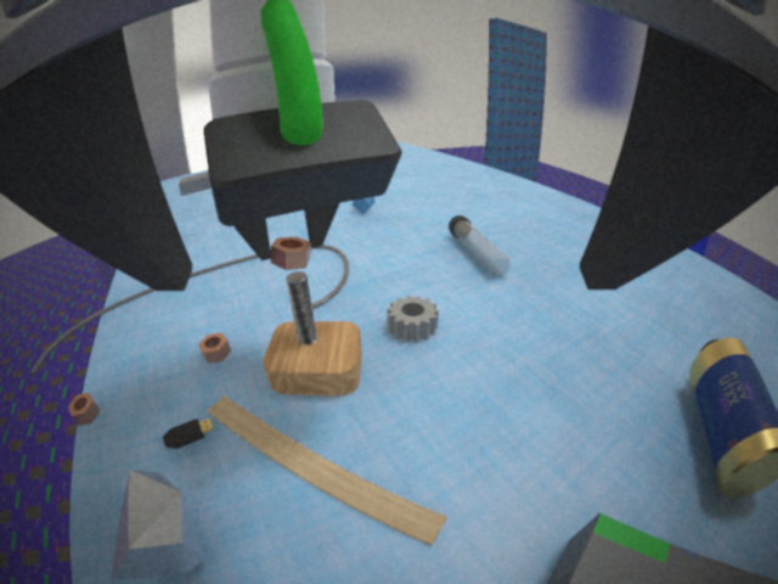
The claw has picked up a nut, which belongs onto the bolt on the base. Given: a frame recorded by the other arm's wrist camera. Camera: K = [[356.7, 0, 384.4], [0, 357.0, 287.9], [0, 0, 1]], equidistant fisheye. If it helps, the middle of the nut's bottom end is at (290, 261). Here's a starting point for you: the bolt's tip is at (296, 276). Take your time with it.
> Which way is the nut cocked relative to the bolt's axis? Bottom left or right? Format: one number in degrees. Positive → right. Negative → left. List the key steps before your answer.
Bottom at (290, 261)
10 mm back along its center line: (291, 244)
If it were straight, that would be at (287, 244)
The difference has a component of 3.6 px right
At about 1.92 px/mm, that's 3.6 / 1.92 = 1.9 mm
Its back end leans asin(1.9 / 10) = 11° that way, so its bottom points left
Final answer: -11

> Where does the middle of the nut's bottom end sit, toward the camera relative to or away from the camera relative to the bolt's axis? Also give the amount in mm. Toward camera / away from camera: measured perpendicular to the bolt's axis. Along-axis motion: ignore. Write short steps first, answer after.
Bottom at (290, 261), bolt at (296, 276)
Gap along the axis ≈ 7.4 mm
Pushed straight on, it lands at (292, 273)
Its miss has a component of 3.3 px away from the camera
Scale that way ≈ 0.9 px/mm
Offset = 3.3 / 0.9 = 3.7 mm
Final answer: away, 3.7 mm

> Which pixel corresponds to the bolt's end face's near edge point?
(297, 281)

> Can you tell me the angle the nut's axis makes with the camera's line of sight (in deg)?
64°

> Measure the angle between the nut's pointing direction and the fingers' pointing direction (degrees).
11°

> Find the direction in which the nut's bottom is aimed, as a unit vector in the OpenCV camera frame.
[-0.16, 0.87, 0.48]
